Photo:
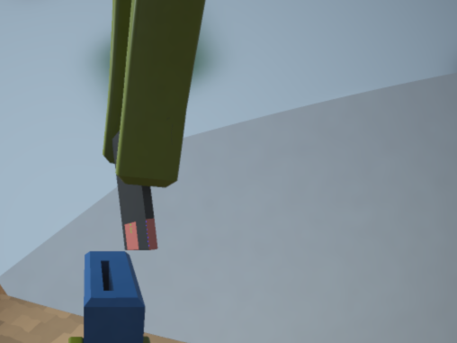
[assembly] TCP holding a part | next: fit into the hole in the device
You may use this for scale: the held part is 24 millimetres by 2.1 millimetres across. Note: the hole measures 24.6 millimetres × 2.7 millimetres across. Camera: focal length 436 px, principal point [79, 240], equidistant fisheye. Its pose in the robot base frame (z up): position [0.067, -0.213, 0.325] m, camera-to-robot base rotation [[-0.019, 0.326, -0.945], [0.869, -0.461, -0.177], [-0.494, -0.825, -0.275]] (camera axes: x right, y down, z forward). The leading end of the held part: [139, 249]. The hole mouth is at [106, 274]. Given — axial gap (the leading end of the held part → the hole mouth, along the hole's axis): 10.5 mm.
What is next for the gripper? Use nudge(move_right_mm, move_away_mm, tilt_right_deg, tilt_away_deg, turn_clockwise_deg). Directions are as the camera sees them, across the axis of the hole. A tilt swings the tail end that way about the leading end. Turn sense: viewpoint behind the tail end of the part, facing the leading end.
nudge(-8.7, 9.9, 8, -16, 9)

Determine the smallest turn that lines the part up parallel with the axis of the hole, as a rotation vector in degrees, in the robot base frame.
[-7, 14, -8]

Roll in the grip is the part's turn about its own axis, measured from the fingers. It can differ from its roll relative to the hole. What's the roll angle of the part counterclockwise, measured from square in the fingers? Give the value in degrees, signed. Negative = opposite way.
+7.1

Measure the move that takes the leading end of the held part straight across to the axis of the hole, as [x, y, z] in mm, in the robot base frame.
[-10.6, -7.1, 3.3]

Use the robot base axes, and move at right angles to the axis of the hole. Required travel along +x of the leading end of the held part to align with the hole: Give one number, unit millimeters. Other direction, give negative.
-11

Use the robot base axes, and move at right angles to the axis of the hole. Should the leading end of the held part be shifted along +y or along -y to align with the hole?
-y

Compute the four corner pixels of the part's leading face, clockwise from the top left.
[124, 250], [132, 249], [157, 249], [149, 250]

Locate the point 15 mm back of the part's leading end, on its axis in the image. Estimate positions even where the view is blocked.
[132, 191]

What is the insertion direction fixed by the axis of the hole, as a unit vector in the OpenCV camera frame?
[0.00, 0.96, 0.27]

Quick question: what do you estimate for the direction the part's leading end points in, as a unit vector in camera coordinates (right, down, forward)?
[0.11, 0.99, -0.01]

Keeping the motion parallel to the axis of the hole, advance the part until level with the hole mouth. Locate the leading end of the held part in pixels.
[138, 288]

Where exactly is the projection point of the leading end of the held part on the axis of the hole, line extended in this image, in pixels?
[107, 238]

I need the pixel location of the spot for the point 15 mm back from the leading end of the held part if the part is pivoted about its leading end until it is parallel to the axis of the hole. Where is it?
[141, 191]
